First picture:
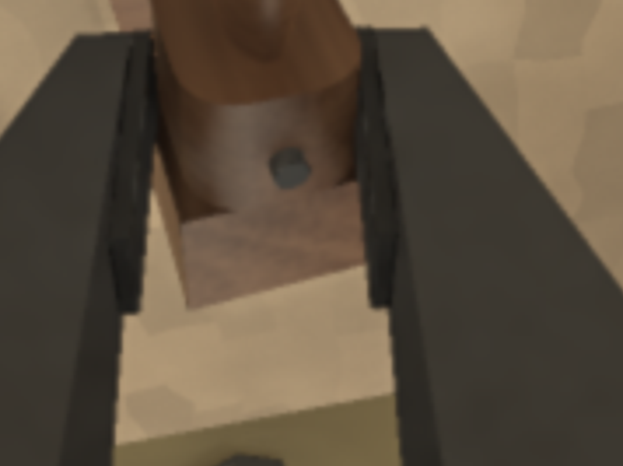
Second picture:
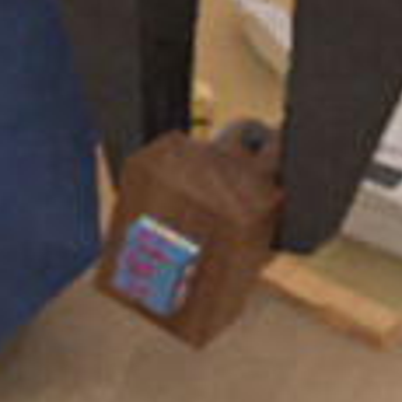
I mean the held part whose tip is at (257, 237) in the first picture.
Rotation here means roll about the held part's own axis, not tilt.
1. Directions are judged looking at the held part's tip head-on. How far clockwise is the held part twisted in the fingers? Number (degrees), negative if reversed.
+16
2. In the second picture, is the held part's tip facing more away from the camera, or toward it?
toward
